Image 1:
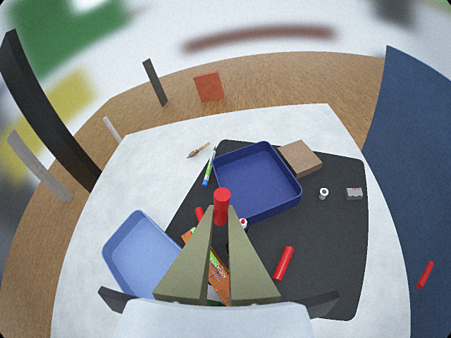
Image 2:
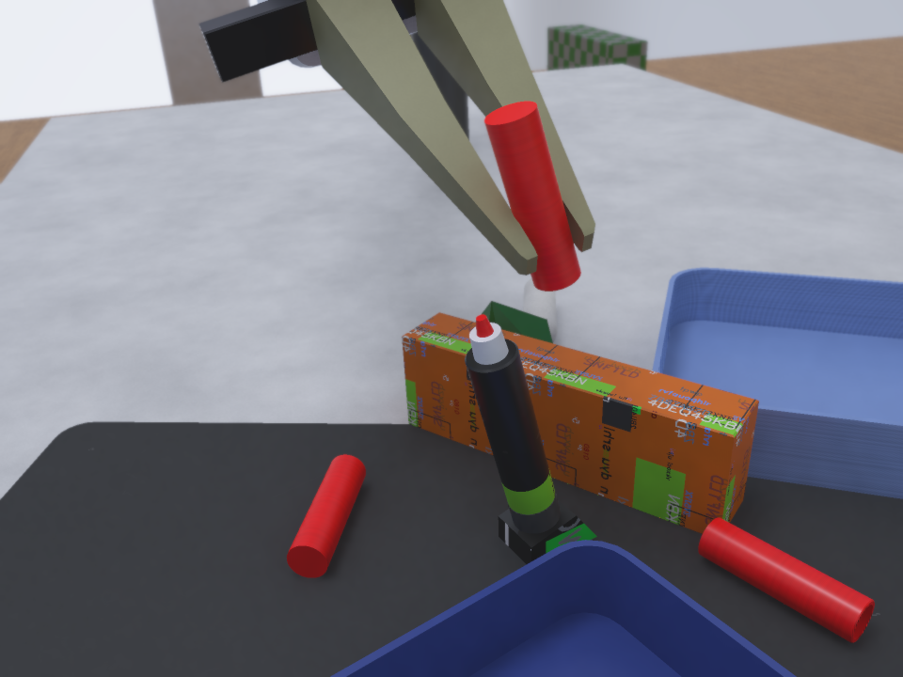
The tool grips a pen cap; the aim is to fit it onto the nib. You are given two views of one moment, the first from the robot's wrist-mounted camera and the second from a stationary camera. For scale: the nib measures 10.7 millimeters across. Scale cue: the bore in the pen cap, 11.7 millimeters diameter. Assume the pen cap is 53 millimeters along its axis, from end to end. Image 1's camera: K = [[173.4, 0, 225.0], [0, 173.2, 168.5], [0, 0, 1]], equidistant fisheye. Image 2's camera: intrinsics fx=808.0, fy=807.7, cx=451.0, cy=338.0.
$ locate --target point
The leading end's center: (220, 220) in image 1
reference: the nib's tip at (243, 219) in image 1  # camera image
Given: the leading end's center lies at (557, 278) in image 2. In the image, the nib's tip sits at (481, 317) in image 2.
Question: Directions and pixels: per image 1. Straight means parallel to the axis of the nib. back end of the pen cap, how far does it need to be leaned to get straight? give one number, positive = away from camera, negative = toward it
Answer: +3°
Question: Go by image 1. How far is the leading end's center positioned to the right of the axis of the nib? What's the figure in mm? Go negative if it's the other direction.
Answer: -26
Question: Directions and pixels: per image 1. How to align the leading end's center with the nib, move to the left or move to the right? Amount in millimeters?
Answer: 26 mm right
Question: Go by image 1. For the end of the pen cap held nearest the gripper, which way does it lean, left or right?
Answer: right
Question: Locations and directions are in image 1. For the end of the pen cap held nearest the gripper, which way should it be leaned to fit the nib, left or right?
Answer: left
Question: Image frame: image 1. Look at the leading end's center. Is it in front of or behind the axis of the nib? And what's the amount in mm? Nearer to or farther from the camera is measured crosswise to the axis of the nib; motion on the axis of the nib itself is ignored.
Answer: 4 mm in front
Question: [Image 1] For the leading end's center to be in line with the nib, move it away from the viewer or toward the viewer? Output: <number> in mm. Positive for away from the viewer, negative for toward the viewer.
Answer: 4
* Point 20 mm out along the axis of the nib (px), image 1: (245, 210)
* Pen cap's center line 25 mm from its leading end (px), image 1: (220, 209)
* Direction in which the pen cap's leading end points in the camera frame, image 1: [-0.06, 0.67, 0.74]
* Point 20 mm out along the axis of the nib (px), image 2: (464, 260)
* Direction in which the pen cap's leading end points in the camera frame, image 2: [0.31, 0.80, 0.52]
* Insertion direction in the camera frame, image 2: [0.25, 0.79, 0.56]
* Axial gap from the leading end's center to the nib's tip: 1 mm
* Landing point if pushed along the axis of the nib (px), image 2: (558, 281)
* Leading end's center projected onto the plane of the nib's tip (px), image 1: (220, 220)
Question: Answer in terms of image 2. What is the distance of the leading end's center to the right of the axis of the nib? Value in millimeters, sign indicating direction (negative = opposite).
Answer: 25
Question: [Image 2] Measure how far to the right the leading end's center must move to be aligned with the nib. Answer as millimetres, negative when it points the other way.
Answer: -25
